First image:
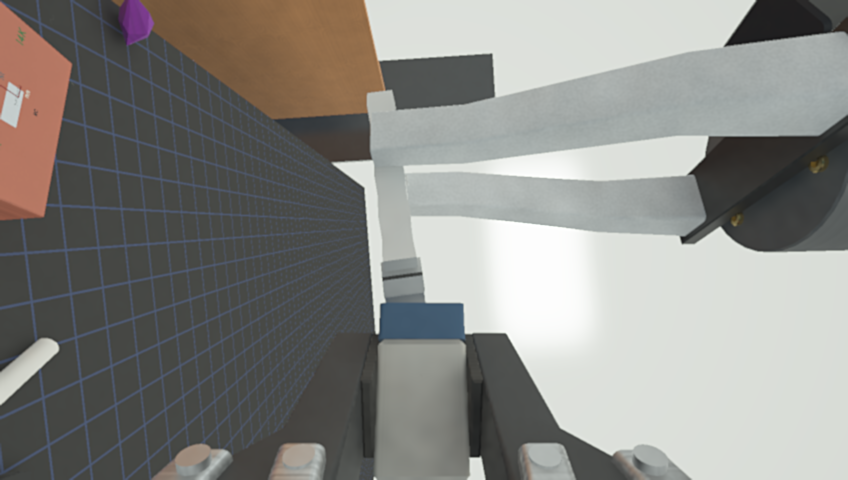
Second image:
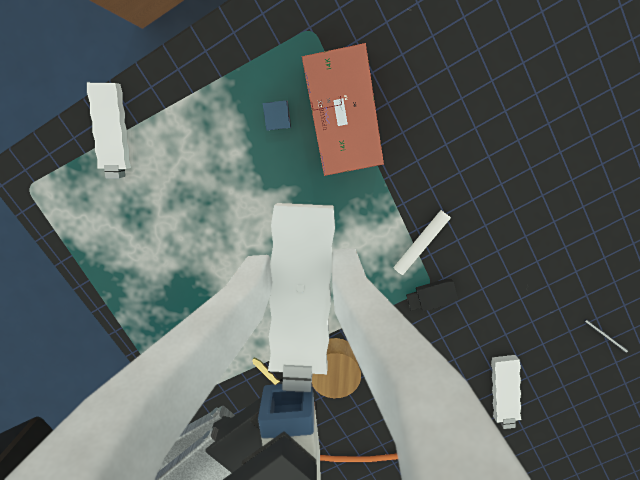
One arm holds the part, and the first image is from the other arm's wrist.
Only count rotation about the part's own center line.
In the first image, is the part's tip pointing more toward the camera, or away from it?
Toward
